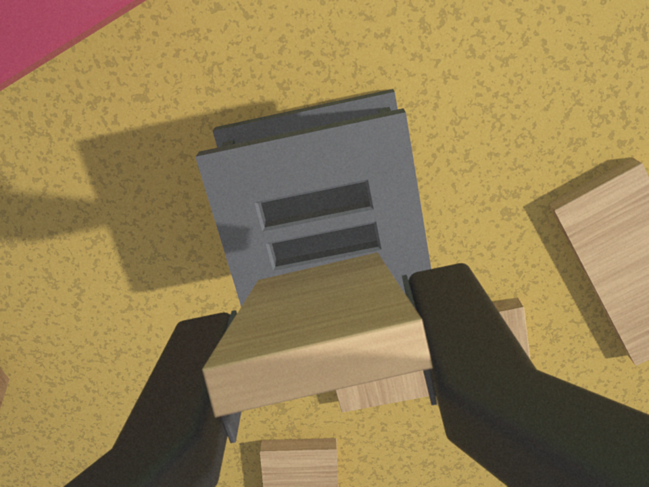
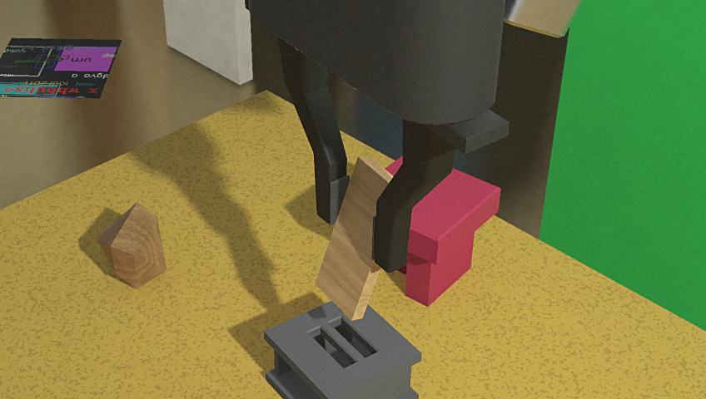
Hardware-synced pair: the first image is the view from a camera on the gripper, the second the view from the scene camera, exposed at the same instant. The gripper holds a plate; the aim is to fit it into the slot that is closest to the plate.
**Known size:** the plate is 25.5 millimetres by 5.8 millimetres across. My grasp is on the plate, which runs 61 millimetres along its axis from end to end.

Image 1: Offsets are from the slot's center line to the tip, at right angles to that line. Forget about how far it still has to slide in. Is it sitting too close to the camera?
Yes
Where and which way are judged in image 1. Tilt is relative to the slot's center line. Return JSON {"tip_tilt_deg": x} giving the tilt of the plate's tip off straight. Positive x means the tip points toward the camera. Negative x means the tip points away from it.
{"tip_tilt_deg": -17}
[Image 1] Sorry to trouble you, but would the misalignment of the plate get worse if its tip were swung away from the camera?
Yes
